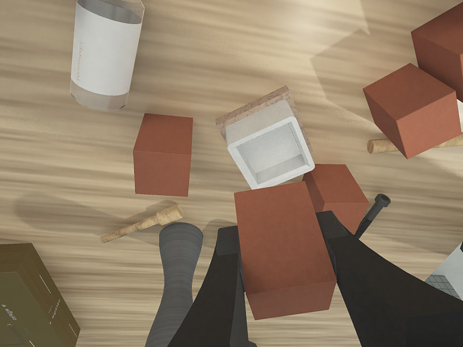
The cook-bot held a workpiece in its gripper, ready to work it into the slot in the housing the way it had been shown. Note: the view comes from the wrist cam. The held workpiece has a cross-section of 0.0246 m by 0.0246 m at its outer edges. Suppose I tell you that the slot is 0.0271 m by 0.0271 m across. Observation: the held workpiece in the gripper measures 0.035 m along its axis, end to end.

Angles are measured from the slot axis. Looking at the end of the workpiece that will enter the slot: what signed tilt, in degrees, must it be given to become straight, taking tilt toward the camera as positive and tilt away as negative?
-10°

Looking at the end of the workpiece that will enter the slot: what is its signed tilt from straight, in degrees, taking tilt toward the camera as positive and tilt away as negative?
10°

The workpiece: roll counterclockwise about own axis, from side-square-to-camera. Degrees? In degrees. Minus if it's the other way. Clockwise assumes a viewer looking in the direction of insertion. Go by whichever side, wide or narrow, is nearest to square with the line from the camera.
-3

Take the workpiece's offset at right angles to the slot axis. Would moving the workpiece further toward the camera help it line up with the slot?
No

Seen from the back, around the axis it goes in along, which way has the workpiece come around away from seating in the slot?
Clockwise

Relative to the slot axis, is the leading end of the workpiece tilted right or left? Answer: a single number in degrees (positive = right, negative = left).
2

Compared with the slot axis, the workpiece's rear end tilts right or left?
left
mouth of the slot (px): (272,157)
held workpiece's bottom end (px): (271,206)
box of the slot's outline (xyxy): [236, 124, 306, 186]
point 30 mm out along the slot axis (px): (285,199)
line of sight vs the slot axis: 37 degrees
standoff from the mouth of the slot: 40.9 mm
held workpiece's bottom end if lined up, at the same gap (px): (291,218)
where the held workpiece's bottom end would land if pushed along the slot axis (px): (255,147)
